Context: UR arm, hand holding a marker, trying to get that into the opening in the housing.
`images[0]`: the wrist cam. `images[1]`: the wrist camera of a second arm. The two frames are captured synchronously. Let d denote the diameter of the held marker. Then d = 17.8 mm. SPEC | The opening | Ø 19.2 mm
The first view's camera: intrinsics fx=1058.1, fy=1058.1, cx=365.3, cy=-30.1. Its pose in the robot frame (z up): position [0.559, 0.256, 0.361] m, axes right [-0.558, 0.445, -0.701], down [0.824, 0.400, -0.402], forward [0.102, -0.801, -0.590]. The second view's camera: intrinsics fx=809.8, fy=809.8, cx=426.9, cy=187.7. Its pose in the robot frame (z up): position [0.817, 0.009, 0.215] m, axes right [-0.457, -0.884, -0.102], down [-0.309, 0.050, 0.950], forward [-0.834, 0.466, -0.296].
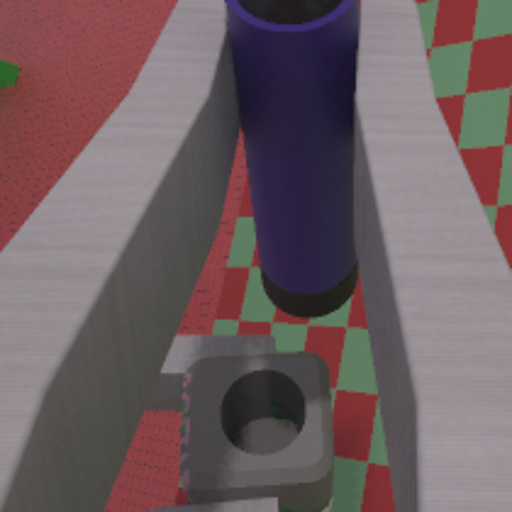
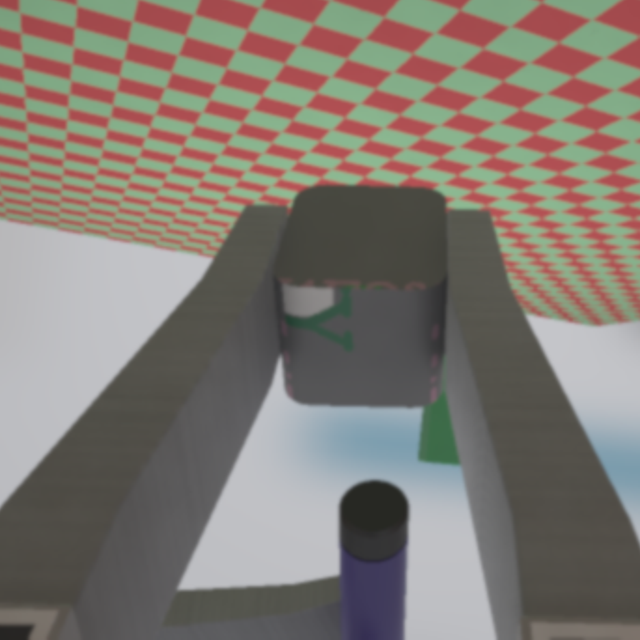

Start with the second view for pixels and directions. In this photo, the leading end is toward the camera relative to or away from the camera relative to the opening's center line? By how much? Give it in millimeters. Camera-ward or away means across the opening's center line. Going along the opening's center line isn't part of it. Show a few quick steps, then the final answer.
The second view: leading end at (374, 504), opening at (370, 348)
The first view: leading end at (310, 275), opening at (263, 411)
Let g be the gap along the axis, d the offset away from the second view's camera, and s the offset to the right in the second view
s ≈ 0.0 mm
In the second view it looks 38.2 mm out along the axis: 0.75 g - 0.66 d = 38.2
In the first view it looks 10.2 mm across the axis (right is positive): 0.99 d + 0.15 s = 10.2
Solving: g = 60.0 mm, d = 10.3 mm
=> Away, 10.3 mm
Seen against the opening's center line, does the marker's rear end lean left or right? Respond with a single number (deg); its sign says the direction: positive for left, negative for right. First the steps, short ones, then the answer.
Leading end at (374, 504)
50 mm back along its center line: (373, 629)
If it were straight, that would be at (376, 623)
The difference has a component of 3.9 px left
At about 3.59 px/mm, that's 3.9 / 3.59 = 1.1 mm
Its rear end leans asin(1.1 / 50) = 1° that way, so its leading end points right
=> 1
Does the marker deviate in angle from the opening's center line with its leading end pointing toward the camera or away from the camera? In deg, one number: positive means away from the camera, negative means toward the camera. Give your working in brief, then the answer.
Leading end at (374, 504)
50 mm back along its center line: (373, 629)
If it were straight, that would be at (376, 623)
The difference has a component of 5.6 px toward the camera
At about 3.47 px/mm, that's 5.6 / 3.47 = 1.6 mm
Its rear end leans asin(1.6 / 50) = 2° that way, so its leading end points away from the camera
=> 2
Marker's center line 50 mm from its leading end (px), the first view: (299, 110)
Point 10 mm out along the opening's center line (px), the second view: (371, 385)
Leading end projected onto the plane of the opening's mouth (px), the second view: (369, 315)
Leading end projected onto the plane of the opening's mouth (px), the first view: (309, 412)
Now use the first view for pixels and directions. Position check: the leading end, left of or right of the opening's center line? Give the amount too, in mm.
Right, 10.3 mm
